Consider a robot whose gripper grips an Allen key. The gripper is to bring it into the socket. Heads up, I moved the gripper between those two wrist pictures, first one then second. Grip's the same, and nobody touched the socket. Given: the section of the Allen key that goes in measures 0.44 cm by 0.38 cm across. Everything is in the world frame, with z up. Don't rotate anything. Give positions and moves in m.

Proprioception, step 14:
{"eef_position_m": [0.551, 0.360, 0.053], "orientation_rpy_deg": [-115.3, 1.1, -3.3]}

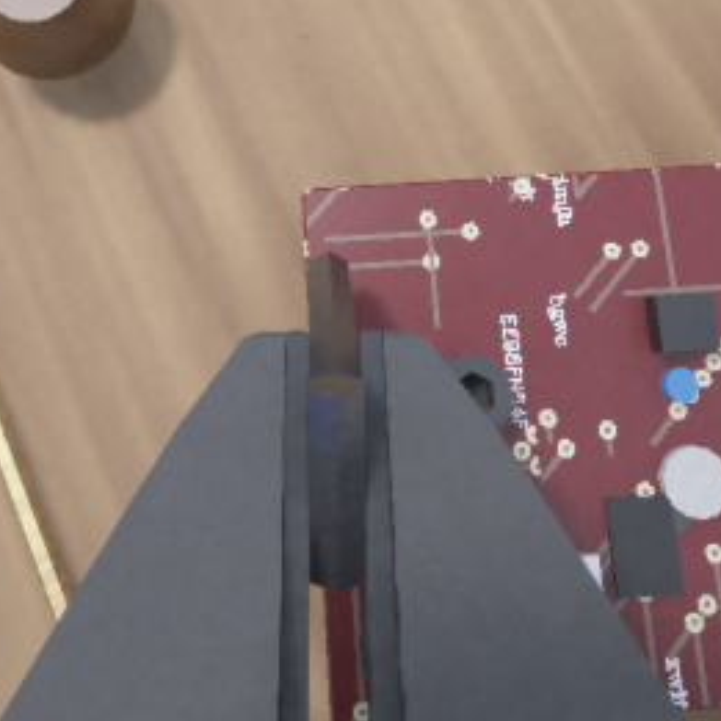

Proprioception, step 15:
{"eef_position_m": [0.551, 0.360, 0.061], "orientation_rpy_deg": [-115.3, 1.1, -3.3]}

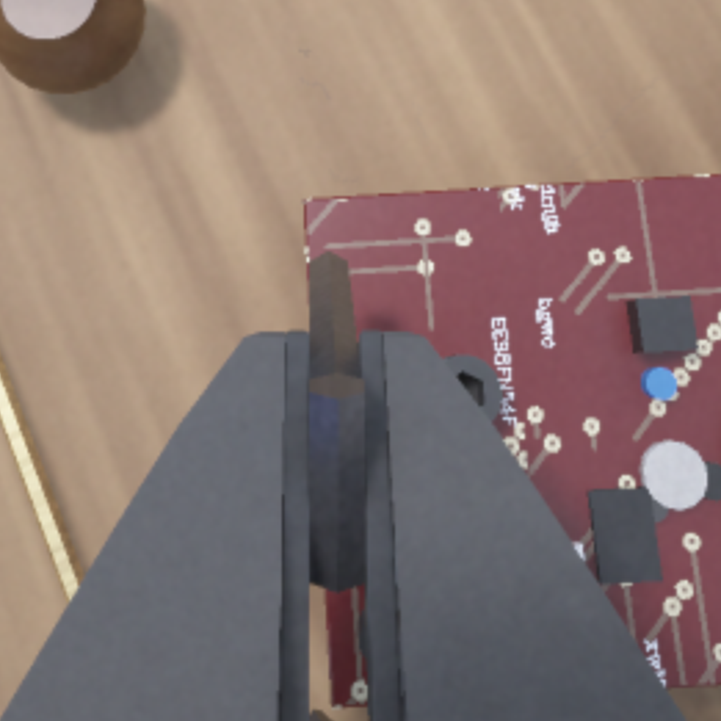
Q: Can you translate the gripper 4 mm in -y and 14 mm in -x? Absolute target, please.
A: [0.537, 0.356, 0.061]
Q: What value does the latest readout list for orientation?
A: [-115.3, 1.1, -3.3]
